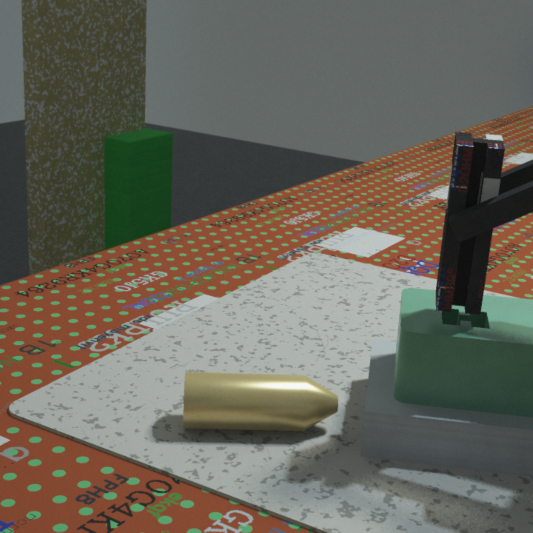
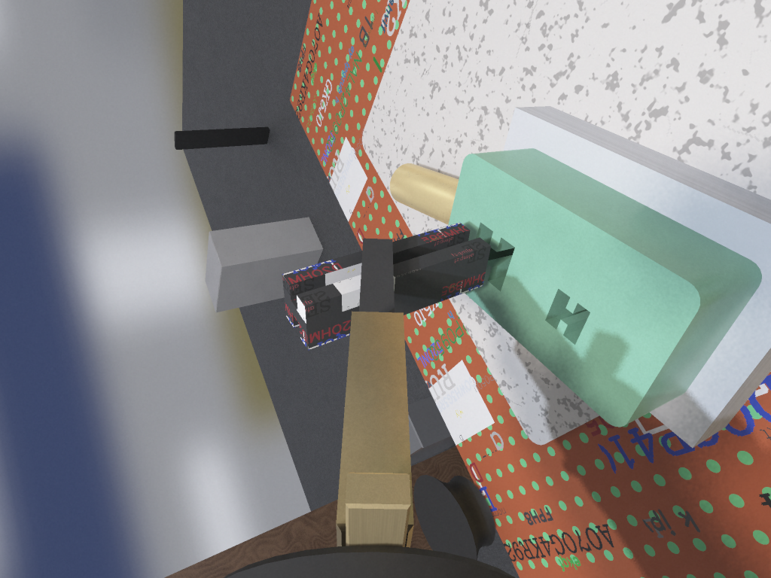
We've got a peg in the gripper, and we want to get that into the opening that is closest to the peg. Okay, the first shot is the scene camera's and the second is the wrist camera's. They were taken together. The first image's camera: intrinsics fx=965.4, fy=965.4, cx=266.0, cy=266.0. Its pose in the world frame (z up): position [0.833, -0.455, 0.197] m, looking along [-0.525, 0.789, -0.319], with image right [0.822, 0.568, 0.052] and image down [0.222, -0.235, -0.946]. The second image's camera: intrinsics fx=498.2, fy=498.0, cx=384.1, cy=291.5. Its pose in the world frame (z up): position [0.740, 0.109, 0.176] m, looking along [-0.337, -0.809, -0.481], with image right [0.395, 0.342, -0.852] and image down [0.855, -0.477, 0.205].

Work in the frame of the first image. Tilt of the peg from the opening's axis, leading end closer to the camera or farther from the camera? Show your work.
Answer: Leading end at (457, 302)
50 mm back along its center line: (470, 205)
If it were straight, that would be at (469, 201)
The difference has a component of 2.8 px closer to the camera
At about 0.53 px/mm, that's 2.8 / 0.53 = 5.3 mm
Its back end leans asin(5.3 / 50) = 6° that way, so its leading end points farther from the camera
Final answer: farther
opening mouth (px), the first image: (465, 317)
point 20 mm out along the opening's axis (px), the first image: (469, 278)
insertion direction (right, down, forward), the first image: [-0.05, 0.95, 0.32]
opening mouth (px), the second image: (490, 256)
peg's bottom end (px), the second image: (471, 254)
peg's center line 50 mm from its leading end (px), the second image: (369, 287)
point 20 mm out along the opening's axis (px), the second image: (453, 265)
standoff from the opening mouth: 7.2 mm
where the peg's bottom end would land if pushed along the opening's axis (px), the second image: (484, 251)
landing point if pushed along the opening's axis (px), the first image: (455, 316)
